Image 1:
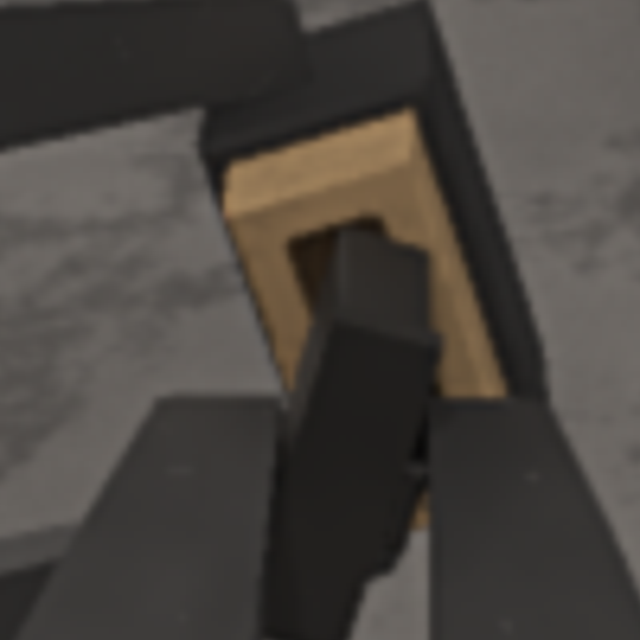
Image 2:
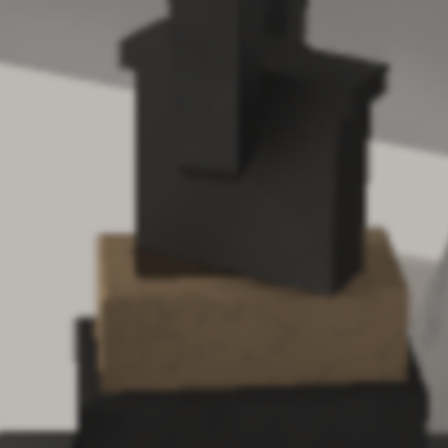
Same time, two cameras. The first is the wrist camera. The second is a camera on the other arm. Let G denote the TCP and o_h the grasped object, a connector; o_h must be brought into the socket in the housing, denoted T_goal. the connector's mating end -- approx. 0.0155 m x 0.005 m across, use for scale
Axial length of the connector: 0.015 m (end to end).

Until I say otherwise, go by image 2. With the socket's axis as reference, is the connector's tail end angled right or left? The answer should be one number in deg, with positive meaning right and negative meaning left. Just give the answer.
0.0
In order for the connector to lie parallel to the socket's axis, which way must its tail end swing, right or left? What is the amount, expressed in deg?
0.0°
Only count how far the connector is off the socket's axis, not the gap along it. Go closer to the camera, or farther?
Farther.
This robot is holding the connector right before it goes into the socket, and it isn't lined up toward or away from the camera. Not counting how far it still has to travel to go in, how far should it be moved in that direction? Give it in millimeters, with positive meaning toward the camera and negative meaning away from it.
-1.7 mm
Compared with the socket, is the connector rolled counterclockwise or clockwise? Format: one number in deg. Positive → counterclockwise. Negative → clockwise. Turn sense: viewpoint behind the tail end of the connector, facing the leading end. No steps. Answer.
-34.2
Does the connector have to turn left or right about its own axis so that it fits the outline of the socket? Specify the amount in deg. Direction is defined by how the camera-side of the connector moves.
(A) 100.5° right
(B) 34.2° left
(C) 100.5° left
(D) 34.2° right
D
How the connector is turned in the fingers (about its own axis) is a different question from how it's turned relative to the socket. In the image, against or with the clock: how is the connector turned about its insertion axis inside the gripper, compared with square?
with the clock
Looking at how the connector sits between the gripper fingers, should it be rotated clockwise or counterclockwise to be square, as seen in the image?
Counterclockwise
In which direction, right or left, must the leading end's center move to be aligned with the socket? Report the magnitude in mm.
Right, 0.2 mm
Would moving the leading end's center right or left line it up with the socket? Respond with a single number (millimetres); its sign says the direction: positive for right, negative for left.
0.2
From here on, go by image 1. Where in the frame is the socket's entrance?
(377, 359)
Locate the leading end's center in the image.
(345, 367)
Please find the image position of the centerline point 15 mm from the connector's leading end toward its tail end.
(337, 492)
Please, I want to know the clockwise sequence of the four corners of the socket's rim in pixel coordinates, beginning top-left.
(281, 239), (380, 209), (471, 475), (374, 504)
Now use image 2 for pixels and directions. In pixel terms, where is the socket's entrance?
(250, 259)
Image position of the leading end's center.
(248, 260)
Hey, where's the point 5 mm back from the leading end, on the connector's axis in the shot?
(249, 193)
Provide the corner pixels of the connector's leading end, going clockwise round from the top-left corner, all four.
(130, 249), (168, 222), (366, 271), (333, 300)
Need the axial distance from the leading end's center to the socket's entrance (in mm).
0.7 mm
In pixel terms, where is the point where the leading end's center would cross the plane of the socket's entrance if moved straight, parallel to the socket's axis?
(247, 270)
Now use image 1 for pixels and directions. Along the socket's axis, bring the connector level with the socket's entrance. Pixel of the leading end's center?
(345, 362)
